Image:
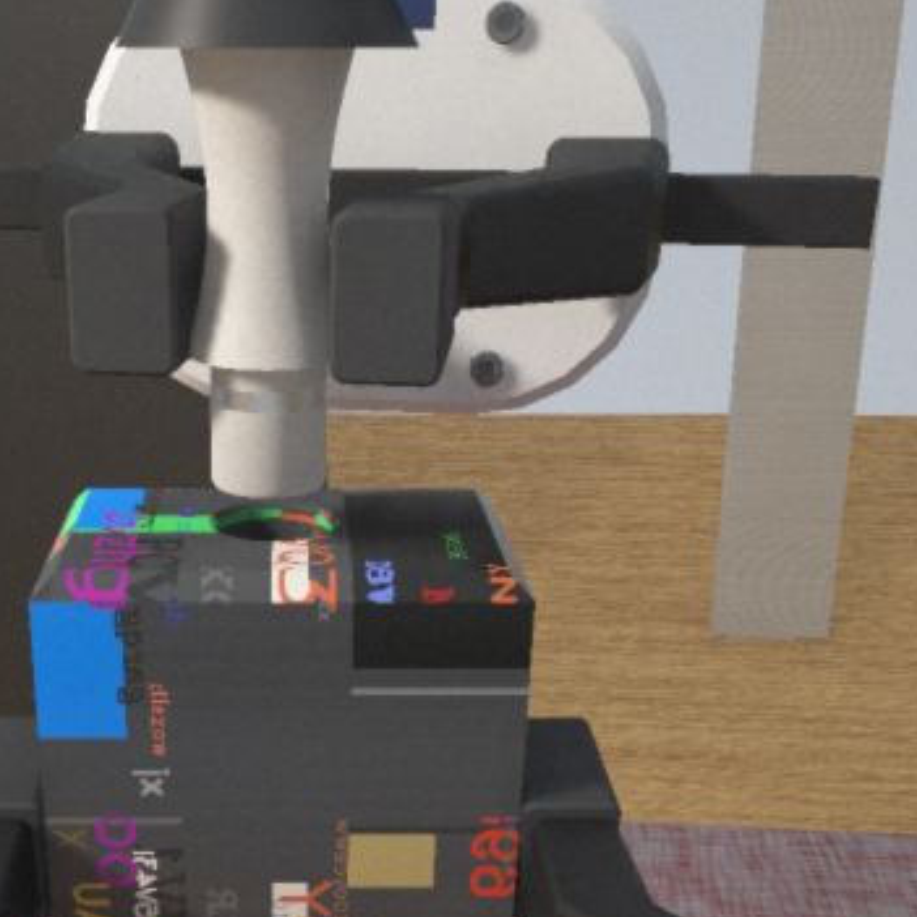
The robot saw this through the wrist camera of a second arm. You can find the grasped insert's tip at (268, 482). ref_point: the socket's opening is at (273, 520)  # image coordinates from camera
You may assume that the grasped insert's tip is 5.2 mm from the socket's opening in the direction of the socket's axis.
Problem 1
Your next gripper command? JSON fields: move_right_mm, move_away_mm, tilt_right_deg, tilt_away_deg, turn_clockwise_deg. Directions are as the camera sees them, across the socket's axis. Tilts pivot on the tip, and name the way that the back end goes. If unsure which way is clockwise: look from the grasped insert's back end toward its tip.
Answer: {"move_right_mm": 0.4, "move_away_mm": 4.6, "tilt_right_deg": 0, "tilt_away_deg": 0, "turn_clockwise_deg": 0}
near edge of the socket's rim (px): (273, 539)
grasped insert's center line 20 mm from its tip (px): (268, 258)
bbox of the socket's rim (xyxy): [215, 503, 331, 539]
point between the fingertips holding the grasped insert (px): (251, 297)
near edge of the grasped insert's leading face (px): (268, 498)
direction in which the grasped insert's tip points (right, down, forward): [0.00, 0.92, 0.39]
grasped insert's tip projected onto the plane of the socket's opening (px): (269, 535)
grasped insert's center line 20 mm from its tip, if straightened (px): (268, 258)
